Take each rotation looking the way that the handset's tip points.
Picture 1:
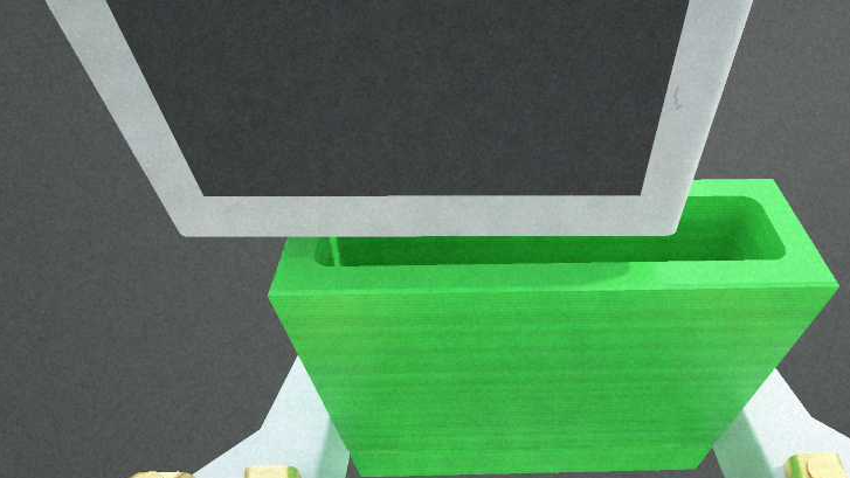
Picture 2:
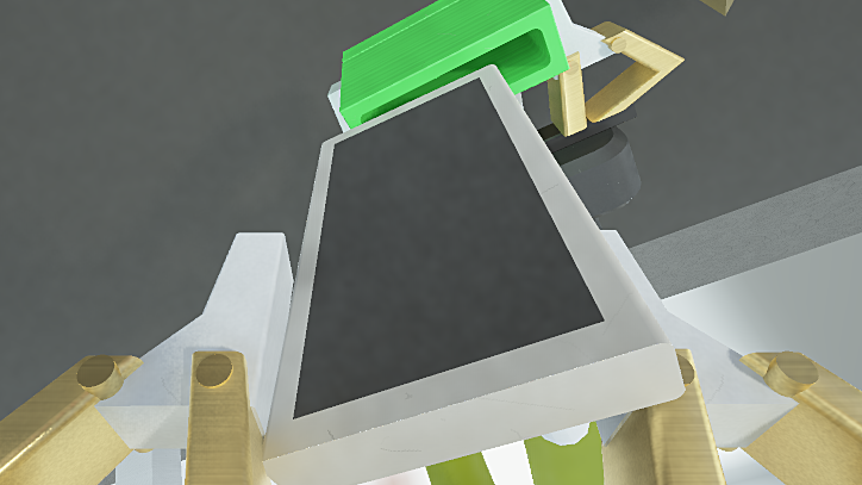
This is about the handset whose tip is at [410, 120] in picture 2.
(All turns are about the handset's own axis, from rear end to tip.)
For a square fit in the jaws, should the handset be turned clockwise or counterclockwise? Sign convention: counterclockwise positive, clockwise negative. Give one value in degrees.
-26
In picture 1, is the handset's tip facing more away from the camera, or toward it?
Away
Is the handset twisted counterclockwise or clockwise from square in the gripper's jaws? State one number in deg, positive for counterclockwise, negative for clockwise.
26
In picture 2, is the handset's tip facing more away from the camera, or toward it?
Away
